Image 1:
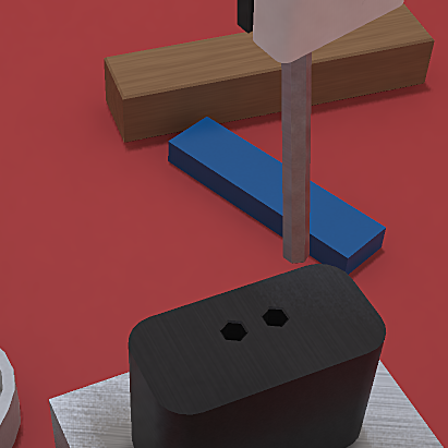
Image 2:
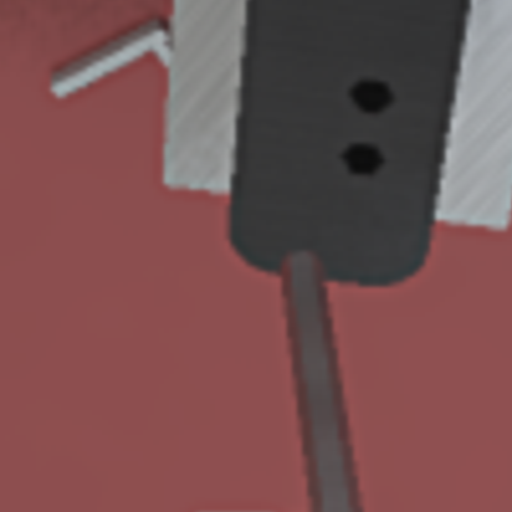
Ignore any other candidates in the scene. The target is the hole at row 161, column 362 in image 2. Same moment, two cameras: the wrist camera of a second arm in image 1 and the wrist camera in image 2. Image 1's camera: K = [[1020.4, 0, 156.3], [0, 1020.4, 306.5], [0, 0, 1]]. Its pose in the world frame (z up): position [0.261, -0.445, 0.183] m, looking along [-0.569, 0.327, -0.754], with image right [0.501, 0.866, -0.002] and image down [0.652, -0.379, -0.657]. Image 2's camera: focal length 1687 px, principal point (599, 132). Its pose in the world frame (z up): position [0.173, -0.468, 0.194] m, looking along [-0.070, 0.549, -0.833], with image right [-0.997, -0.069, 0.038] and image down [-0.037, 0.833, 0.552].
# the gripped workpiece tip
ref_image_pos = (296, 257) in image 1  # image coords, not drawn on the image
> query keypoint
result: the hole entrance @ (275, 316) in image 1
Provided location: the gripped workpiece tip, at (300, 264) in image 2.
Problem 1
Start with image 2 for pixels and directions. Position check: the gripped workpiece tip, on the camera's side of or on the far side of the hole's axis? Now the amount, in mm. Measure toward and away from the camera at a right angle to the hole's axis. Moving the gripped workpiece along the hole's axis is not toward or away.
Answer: camera's side, 0.3 mm

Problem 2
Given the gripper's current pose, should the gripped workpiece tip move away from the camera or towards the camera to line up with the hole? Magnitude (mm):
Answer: away, 0.3 mm

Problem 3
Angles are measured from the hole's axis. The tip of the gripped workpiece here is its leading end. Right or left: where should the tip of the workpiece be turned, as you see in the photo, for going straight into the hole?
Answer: right

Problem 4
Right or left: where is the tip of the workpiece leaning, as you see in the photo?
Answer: left

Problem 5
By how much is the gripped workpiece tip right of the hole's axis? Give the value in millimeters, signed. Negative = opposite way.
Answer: -3.8

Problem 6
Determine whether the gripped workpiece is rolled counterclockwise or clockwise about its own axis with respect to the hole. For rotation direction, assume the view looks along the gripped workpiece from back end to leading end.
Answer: counterclockwise
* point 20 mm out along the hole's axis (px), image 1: (287, 220)
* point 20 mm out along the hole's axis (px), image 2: (343, 299)
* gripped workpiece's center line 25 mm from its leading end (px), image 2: (332, 484)
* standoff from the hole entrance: 16.7 mm
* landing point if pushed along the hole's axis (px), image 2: (320, 151)
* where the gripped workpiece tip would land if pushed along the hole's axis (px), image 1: (284, 335)

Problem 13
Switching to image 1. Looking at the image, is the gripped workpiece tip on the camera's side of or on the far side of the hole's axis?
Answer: camera's side

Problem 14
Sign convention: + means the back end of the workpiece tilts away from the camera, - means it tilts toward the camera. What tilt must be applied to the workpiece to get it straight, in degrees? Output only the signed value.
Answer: -9

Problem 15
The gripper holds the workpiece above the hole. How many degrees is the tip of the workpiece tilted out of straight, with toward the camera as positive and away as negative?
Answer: +9°

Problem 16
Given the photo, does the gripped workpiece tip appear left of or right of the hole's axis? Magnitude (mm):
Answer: right, 1.8 mm
